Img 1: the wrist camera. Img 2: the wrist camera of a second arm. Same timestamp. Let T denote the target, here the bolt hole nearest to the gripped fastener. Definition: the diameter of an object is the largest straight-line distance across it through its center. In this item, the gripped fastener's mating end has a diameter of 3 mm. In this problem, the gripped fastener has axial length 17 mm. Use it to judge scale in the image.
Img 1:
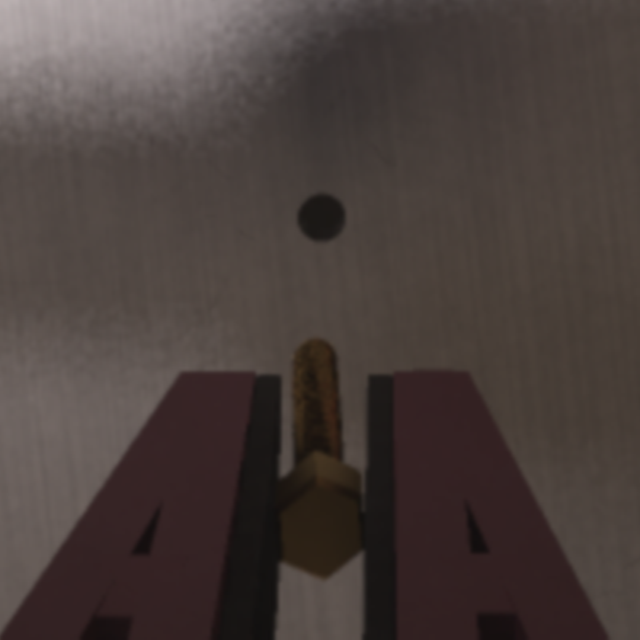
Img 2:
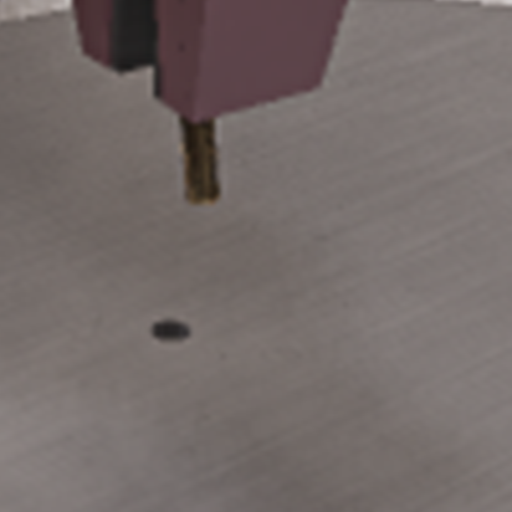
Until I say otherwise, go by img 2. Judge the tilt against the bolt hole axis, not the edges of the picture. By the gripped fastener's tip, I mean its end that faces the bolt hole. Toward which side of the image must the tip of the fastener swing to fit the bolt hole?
Left
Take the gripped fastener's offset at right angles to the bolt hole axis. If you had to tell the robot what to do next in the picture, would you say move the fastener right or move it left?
I'd say move it left.
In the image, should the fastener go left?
Yes
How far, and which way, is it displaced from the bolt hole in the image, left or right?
2.3 mm right
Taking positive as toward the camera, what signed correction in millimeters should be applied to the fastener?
+1.9 mm
